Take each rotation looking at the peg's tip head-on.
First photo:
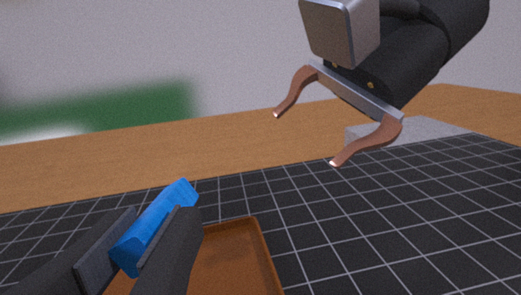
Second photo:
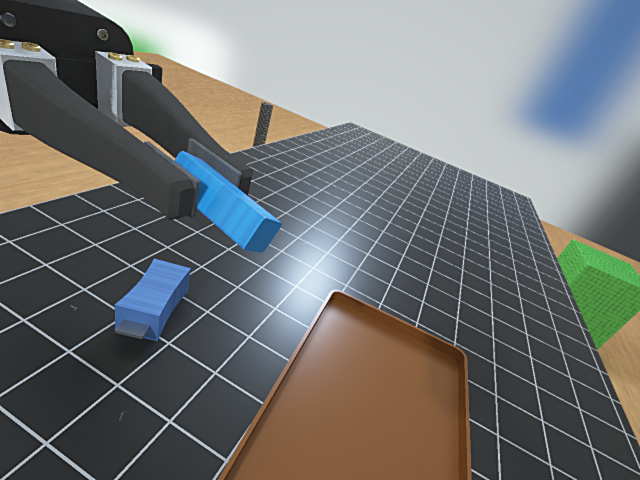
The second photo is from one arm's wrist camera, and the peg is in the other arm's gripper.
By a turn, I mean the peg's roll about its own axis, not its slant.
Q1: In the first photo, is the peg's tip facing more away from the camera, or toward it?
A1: away
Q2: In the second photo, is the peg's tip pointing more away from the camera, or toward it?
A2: toward
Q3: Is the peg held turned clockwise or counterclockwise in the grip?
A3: clockwise
